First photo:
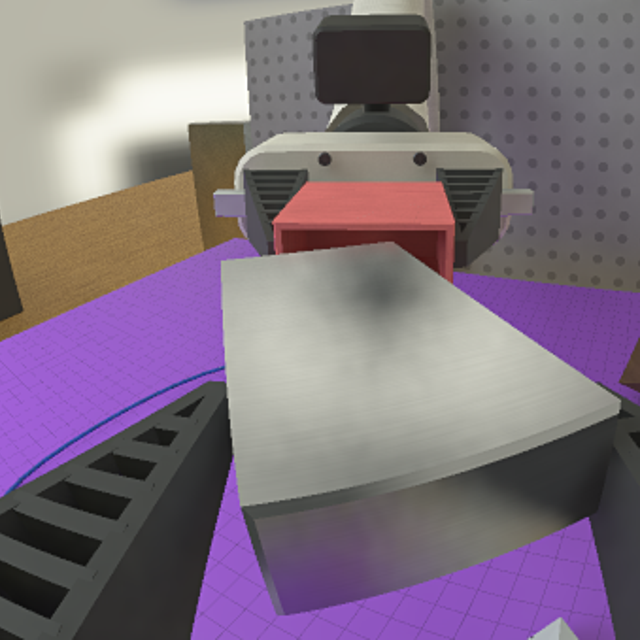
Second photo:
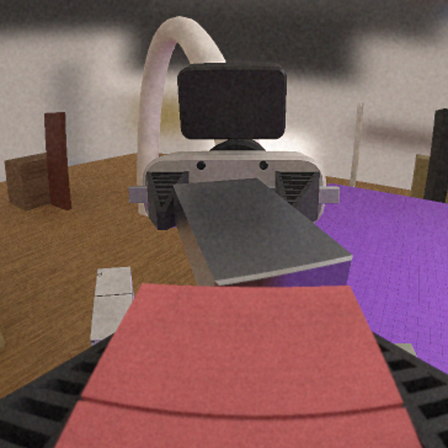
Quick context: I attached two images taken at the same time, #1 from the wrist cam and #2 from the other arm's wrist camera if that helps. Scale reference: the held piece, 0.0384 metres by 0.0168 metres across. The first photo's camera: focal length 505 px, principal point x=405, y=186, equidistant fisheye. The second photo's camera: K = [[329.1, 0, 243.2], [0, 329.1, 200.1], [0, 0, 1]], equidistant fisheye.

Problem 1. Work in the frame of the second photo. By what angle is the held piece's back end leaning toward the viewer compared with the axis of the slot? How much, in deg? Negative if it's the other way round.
+6

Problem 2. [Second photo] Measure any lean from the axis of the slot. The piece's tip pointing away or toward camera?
away

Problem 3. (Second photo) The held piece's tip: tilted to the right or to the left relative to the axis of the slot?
right

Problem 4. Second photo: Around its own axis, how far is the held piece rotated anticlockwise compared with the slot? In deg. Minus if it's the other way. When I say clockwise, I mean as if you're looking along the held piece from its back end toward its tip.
+1

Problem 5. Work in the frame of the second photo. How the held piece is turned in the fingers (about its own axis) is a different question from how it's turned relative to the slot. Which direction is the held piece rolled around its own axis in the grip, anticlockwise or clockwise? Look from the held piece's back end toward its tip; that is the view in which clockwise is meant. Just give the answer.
anticlockwise

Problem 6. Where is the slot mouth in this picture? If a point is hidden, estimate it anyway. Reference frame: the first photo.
x=363, y=266

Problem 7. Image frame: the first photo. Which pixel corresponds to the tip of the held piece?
x=310, y=286

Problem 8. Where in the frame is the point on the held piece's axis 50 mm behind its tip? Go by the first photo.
x=379, y=403

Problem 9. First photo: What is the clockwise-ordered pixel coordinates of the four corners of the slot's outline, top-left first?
x=280, y=228, x=446, y=230, x=444, y=300, x=286, y=298

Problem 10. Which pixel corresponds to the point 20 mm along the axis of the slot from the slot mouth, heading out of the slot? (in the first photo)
x=356, y=301

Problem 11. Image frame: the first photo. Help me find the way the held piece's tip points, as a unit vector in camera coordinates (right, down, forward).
[-0.35, -0.14, 0.93]

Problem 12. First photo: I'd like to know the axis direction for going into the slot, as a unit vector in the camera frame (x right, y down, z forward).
[0.00, -0.22, 0.98]

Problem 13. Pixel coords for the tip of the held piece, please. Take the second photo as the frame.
x=288, y=296

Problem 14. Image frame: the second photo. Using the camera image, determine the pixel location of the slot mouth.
x=245, y=327

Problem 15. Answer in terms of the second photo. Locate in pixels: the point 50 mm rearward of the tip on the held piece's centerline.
x=231, y=220

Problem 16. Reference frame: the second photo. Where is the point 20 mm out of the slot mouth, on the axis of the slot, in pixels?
x=247, y=282

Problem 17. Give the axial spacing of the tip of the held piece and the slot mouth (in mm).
12.7 mm

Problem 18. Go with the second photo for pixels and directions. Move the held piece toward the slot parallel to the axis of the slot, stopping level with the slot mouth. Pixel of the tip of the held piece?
x=293, y=327

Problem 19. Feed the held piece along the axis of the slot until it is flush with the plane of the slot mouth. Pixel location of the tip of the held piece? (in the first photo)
x=319, y=265

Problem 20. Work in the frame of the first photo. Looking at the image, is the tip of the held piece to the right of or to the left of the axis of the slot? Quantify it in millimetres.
left, 10.3 mm

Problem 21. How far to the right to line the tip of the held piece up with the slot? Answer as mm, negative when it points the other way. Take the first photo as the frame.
+10.3
